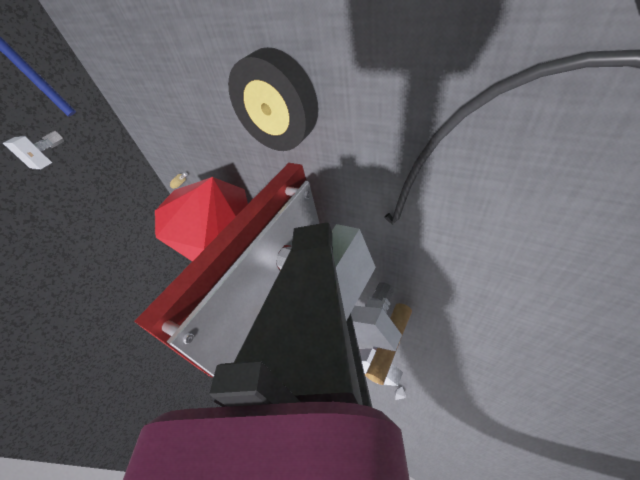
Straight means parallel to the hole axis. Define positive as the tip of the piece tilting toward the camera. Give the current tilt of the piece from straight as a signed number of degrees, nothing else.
-9

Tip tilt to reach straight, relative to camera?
9° toward the camera.

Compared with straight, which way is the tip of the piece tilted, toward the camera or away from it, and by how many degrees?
Away from the camera, 9°

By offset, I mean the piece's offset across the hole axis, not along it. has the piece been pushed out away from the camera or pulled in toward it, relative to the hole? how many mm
pulled in toward the camera, 2 mm

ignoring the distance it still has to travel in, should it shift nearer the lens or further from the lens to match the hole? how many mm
further from the lens, 2 mm
